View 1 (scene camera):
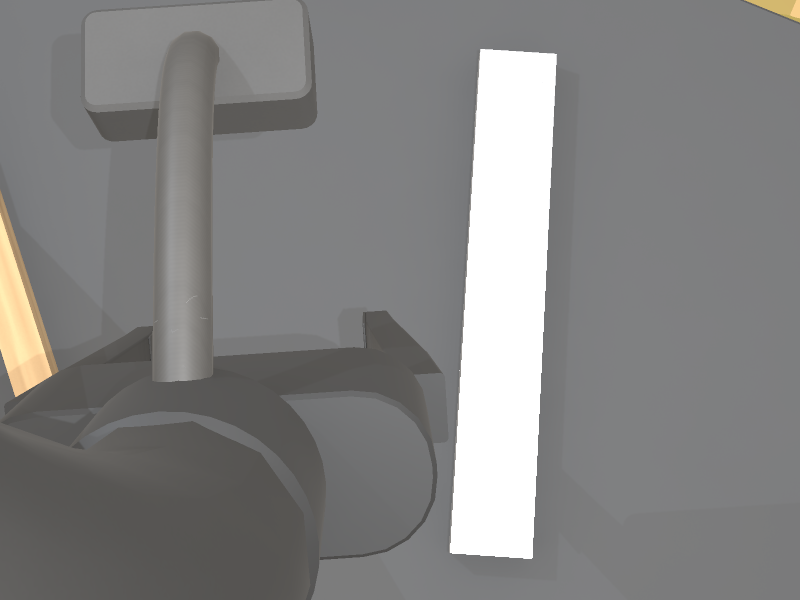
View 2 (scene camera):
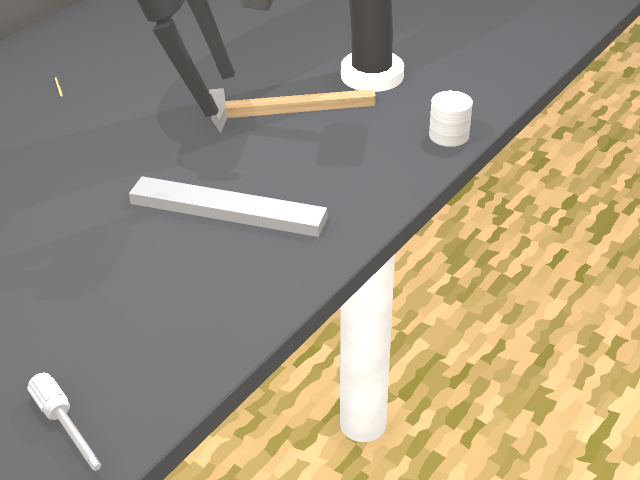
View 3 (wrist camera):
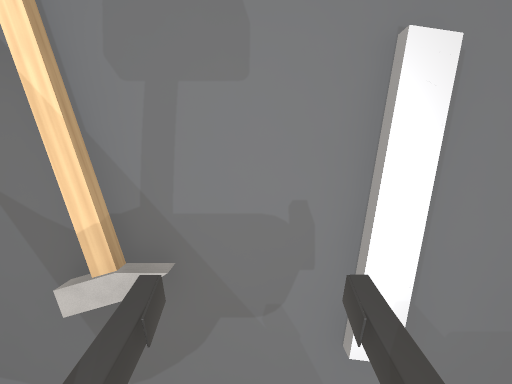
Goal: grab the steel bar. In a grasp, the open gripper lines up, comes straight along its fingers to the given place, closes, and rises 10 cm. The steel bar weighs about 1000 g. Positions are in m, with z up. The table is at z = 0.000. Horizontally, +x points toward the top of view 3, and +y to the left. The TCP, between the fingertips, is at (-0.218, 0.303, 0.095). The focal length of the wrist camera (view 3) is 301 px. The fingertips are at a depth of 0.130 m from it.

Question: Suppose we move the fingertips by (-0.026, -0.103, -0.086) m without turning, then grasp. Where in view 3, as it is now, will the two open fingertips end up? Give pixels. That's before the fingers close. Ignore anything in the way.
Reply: (341, 272) and (448, 272)

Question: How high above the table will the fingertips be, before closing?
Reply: 0.009 m

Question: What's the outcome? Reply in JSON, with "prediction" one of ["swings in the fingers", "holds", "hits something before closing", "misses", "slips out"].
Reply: {"prediction": "swings in the fingers"}

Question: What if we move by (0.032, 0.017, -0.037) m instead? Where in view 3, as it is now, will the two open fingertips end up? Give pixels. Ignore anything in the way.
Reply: (150, 202) and (294, 202)
